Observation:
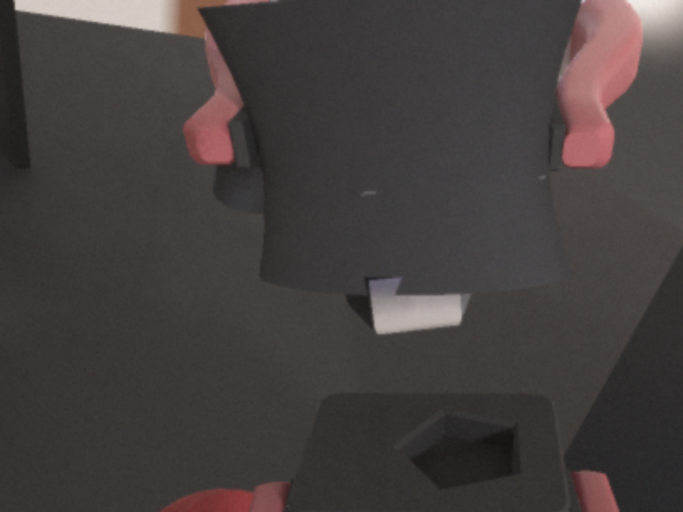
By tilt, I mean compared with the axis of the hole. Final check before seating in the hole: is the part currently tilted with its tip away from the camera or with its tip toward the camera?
It is tilted with its tip 4° toward the camera.
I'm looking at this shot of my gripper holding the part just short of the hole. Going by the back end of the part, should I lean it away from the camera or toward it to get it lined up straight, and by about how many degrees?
Toward the camera, 4°
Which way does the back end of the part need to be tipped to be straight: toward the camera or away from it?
The back end needs to be tipped toward the camera.
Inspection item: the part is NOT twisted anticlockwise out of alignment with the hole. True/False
True
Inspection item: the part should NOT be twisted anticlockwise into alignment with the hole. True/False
False
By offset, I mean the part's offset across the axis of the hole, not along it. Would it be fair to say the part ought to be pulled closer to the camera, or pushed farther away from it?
pulled
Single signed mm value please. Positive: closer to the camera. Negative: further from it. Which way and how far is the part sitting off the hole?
-6.1
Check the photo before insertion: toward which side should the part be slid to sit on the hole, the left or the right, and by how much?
The right, 9.1 mm
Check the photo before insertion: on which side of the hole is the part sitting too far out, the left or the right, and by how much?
The left, 9.1 mm
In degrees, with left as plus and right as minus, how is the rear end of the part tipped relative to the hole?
+2°
